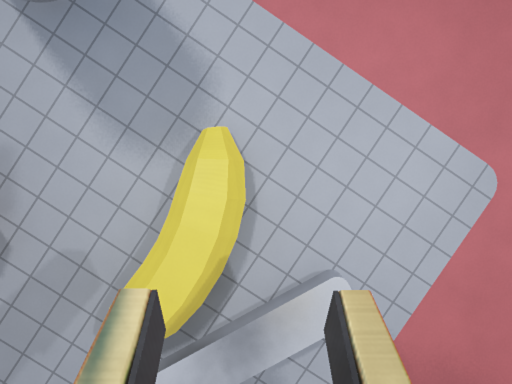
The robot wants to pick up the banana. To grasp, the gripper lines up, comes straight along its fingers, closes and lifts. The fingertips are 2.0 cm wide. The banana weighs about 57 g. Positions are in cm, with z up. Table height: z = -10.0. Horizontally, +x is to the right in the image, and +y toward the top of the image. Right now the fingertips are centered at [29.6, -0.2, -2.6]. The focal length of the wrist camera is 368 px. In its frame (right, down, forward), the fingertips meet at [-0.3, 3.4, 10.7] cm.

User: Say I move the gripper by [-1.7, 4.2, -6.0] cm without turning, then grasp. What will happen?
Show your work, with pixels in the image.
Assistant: Open fingertips: [153, 167] and [262, 169]
Their height above the table: 1.4 cm
Way in: clear.
The fingers overlap it by 2.3 cm from their tips.
Width at the pads: 3.0 cm
Once gripped, the pads press on it about 15° from head-on.
Weight: about 57 g
Center of mass: [182, 251]
The pads can hold that.
Answer: It's held firmly, and lifts cleanly.
